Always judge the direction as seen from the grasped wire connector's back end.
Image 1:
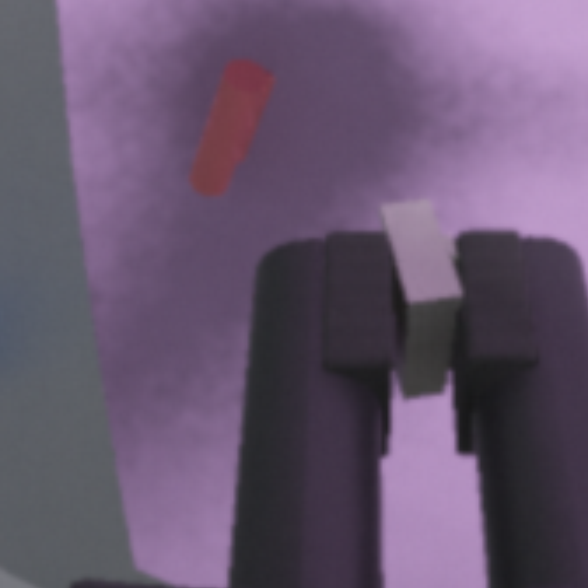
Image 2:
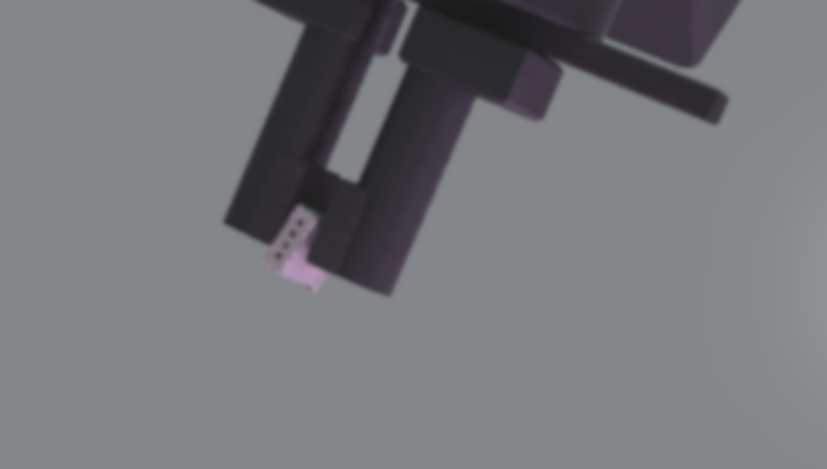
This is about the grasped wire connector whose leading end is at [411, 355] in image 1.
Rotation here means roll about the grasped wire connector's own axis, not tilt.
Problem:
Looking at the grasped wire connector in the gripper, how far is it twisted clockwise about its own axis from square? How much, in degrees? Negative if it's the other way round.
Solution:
-10.1
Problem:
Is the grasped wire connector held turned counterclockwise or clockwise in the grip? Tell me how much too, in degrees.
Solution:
Counterclockwise, 10.1 deg
